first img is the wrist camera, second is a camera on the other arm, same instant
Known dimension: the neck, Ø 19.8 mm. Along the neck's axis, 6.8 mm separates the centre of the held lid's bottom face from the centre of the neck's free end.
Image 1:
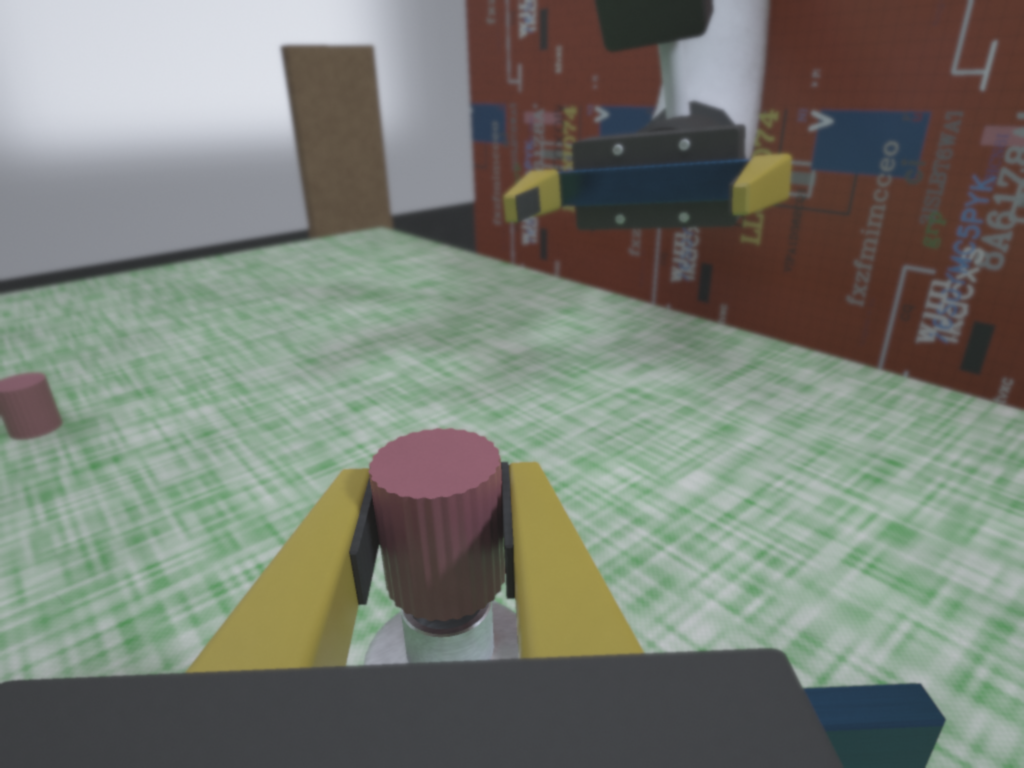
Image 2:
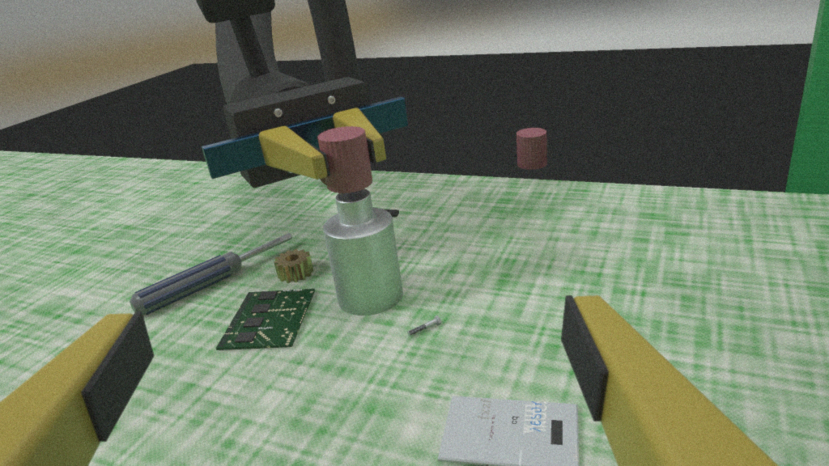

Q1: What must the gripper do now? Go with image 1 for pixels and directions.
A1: It's lined up and straight, so push it straight on.
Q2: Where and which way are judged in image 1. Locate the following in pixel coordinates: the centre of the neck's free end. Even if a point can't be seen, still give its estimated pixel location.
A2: [446, 600]
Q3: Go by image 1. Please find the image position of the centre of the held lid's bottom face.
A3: [446, 575]
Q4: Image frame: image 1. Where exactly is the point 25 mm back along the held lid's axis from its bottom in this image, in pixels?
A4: [436, 477]
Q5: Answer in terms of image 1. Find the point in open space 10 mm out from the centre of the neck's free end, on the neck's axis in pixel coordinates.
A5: [443, 564]
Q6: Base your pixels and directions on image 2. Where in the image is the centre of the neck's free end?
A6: [352, 195]
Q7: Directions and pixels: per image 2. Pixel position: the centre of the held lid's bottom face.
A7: [349, 184]
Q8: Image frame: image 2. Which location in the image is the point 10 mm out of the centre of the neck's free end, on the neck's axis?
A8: [349, 178]
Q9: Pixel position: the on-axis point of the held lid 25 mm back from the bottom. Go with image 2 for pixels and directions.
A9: [342, 140]
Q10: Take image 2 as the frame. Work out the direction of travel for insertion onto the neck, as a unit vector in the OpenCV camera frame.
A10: [0.11, 0.88, 0.45]
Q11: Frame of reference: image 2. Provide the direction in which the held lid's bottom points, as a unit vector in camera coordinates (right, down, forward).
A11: [0.11, 0.89, 0.45]
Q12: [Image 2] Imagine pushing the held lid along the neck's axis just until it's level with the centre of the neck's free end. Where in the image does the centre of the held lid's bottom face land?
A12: [351, 195]
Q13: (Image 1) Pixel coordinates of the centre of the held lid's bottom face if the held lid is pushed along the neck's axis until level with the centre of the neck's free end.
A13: [448, 600]
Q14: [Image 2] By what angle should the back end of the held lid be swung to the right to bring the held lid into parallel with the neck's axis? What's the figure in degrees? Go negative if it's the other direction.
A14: 0
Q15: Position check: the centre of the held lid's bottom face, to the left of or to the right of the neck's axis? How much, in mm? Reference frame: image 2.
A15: left, 0.4 mm
